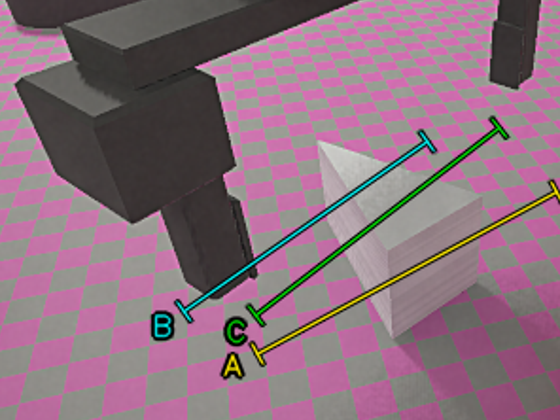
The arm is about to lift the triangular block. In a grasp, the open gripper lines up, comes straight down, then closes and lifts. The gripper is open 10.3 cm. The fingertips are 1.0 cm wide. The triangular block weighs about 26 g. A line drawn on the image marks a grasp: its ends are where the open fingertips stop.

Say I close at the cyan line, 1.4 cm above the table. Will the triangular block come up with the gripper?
Yes
